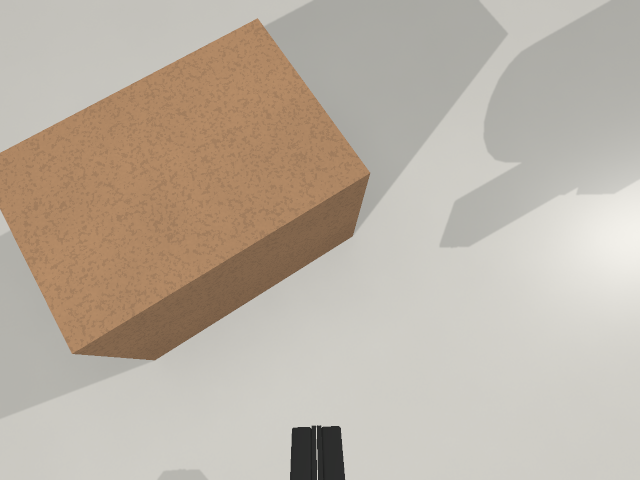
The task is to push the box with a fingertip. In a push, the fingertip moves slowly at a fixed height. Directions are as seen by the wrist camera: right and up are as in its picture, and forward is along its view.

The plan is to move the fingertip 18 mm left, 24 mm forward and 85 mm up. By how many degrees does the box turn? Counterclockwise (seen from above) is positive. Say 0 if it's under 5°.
37

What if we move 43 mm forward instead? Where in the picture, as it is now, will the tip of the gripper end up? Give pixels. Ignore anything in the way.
(317, 389)

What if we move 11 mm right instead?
(359, 441)
